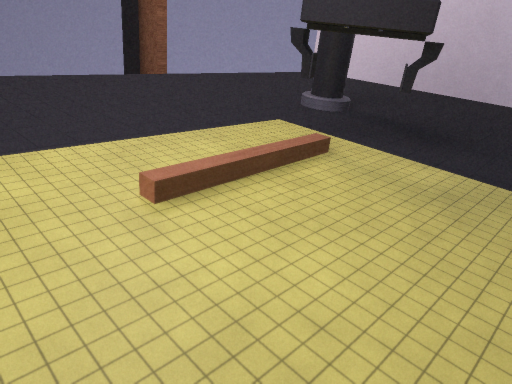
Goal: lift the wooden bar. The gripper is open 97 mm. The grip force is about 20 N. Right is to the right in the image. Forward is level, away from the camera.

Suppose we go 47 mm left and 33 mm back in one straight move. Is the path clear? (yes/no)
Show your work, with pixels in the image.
Path of the gripper's tip: (354, 84) to (317, 83)
Height above the table: 73 mm to 73 mm
Nothing is in the way.
Answer: yes
